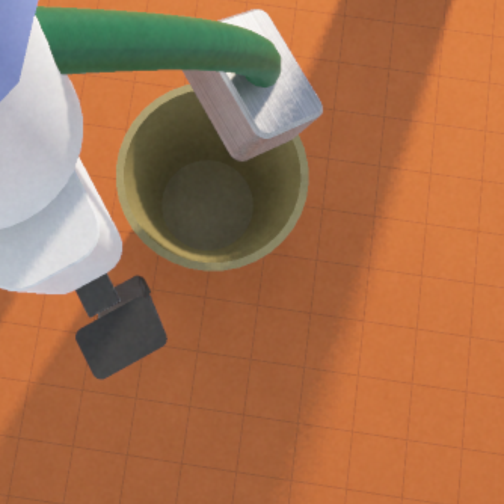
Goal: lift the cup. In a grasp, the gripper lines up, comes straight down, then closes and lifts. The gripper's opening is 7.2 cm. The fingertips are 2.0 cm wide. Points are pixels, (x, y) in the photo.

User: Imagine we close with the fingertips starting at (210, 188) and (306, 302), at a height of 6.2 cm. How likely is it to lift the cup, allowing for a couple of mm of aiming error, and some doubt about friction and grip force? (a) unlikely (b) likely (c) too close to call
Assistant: b
